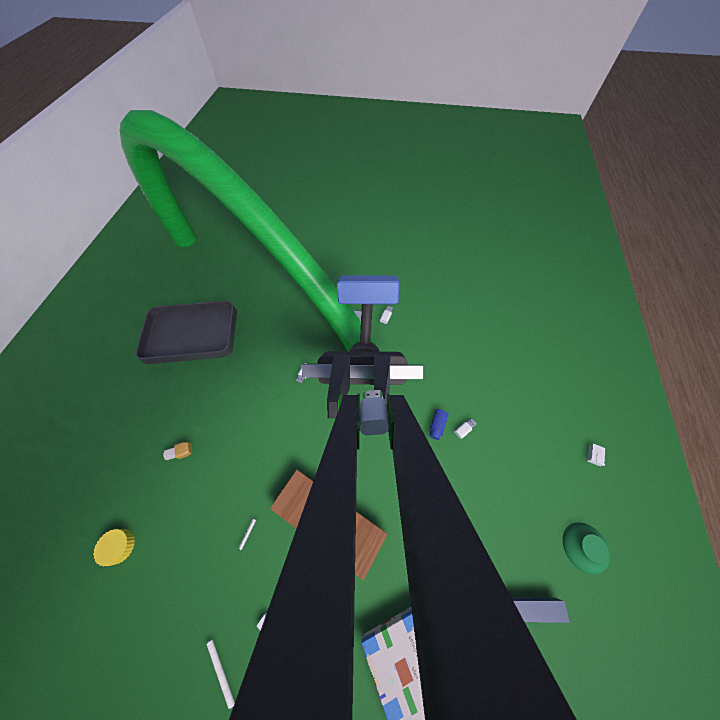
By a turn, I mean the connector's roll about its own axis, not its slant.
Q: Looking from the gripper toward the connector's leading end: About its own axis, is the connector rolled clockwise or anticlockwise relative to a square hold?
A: Anticlockwise
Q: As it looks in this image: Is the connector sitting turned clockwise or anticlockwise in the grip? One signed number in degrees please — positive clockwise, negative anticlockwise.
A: -6
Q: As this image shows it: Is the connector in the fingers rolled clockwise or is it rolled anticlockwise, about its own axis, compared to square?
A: Anticlockwise
